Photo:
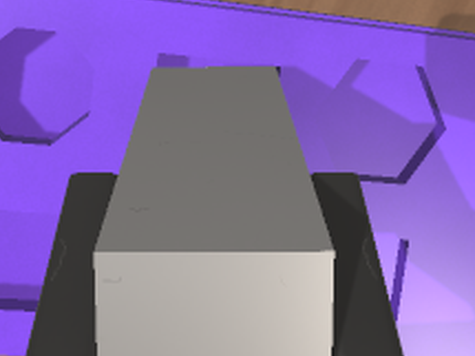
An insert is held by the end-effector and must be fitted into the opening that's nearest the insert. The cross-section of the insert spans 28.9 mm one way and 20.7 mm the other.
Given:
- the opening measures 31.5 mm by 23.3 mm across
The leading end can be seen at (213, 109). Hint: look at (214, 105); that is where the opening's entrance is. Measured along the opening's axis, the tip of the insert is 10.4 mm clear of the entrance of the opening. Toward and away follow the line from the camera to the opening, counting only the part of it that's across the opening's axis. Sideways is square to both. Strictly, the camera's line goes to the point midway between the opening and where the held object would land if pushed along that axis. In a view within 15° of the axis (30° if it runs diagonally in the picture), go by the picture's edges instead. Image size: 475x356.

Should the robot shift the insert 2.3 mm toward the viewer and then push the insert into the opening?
Not yet. That move goes the wrong way. Tilt the insert's tail end 10 deg to the right, pivoting on its leading end. Turn it 8 deg clockwise, as seen from its tail end. Shift the insert 2.3 mm away from the viewer. Then slide it straight in.
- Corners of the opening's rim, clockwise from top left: (158, 52), (281, 66), (268, 156), (145, 145)
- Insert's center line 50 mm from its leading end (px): (214, 215)
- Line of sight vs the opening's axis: 17 deg
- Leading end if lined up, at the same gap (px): (220, 116)
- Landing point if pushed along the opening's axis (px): (207, 98)
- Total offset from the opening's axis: 2.4 mm
